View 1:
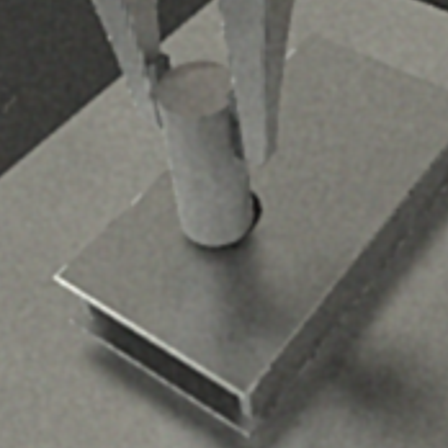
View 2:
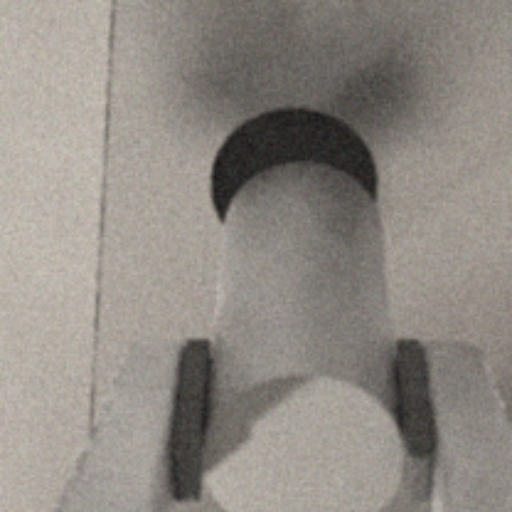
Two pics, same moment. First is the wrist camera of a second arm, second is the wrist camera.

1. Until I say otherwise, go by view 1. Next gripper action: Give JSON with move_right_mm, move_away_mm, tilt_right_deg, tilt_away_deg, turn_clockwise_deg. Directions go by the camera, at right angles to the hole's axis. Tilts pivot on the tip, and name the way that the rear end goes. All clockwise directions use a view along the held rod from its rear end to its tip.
{"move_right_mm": 2.0, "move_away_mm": 4.3, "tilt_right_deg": 0, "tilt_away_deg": 0, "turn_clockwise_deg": 0}
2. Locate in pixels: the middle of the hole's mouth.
(224, 211)
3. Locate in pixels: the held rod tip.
(217, 217)
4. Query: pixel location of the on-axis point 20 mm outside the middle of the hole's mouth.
(216, 157)
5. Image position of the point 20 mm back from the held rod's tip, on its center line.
(208, 163)
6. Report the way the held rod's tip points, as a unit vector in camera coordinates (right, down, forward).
[0.03, 0.69, 0.72]
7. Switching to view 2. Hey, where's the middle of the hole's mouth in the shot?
(294, 186)
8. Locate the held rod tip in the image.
(302, 234)
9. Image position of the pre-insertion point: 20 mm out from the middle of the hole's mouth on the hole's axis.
(293, 270)
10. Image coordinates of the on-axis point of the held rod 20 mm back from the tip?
(302, 323)
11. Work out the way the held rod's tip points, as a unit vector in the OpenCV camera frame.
[0.00, -0.50, 0.87]
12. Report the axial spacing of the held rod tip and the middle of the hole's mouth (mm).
3.1 mm
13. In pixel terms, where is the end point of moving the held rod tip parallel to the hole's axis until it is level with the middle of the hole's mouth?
(302, 222)
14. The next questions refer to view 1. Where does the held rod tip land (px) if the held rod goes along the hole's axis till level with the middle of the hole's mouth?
(218, 224)
